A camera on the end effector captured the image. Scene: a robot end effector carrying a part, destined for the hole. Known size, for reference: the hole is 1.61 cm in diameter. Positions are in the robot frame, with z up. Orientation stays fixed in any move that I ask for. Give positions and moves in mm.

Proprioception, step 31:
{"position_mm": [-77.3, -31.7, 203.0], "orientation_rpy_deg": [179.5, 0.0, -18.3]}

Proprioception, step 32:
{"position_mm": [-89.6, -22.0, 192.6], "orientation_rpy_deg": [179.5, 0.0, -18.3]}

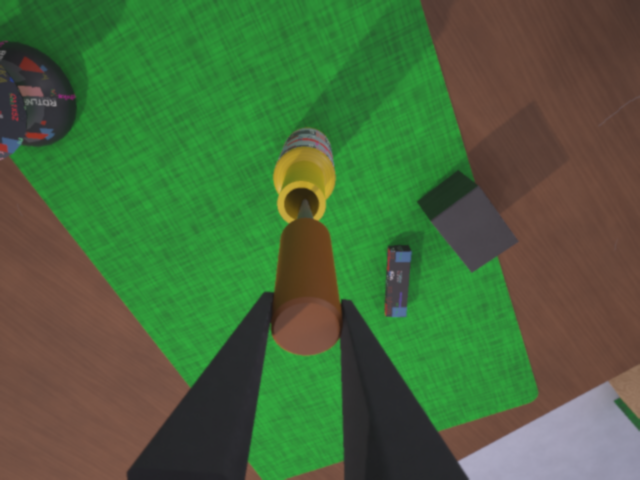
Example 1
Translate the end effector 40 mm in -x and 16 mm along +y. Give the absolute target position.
[-129.6, -6.0, 192.6]
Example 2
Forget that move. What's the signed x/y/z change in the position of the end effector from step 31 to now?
[-12.3, 9.7, -10.4]
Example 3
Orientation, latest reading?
[179.5, 0.0, -18.3]
